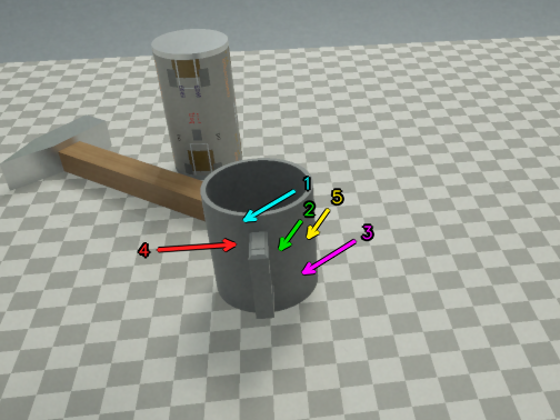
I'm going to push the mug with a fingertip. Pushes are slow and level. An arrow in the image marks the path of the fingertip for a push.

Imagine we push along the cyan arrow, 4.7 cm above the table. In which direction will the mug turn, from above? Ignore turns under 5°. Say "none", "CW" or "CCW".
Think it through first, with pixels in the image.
The push goes from (293, 191) to (245, 219).
In the image, it goes mostly left.
The center of mass is at (263, 246). Projected to the push's height, it's at (262, 233).
The push's line passes above the center of mass.
Pushing left, above the center of mass, turns it counterclockwise.
Answer: CCW
